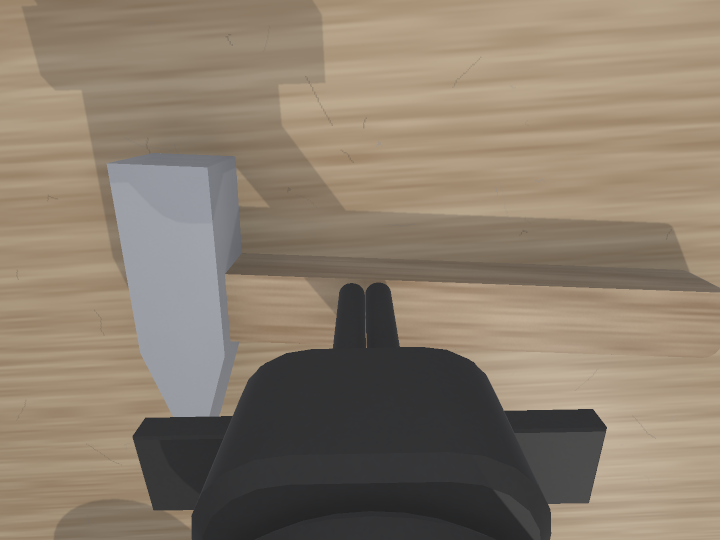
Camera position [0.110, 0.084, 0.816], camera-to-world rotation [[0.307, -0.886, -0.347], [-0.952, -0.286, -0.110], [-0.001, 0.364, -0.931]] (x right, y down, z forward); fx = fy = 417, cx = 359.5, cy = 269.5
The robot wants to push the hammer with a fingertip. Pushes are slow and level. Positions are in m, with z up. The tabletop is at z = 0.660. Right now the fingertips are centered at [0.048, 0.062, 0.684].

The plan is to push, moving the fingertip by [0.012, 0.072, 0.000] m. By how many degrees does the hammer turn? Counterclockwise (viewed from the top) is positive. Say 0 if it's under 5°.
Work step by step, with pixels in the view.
The push goes from [365, 306] to [165, 213].
In the view, it goes mostly left.
The center of mass is at [219, 290]. Projected to the push's height, it's at [211, 301].
The push's line passes above the center of mass.
Pushing left, above the center of mass, turns it counterclockwise.
Answer: 24
